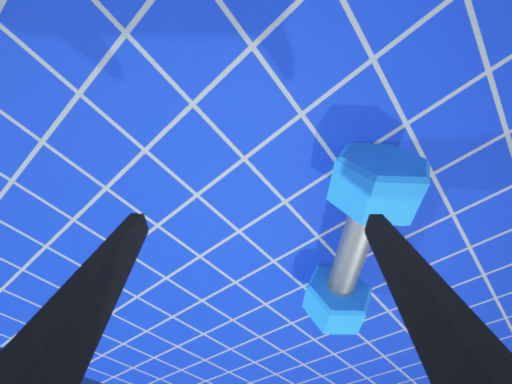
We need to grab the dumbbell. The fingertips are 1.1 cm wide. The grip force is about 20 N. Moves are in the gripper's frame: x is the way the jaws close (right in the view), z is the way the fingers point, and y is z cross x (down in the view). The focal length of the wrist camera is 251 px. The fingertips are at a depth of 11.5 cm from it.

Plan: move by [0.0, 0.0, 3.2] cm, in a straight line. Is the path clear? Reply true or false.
true

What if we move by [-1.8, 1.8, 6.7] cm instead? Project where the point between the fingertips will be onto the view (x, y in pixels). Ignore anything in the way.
[232, 180]

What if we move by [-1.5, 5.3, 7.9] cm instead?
[238, 209]

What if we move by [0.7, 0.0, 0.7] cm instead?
[271, 213]

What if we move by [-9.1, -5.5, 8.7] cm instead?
[111, 64]
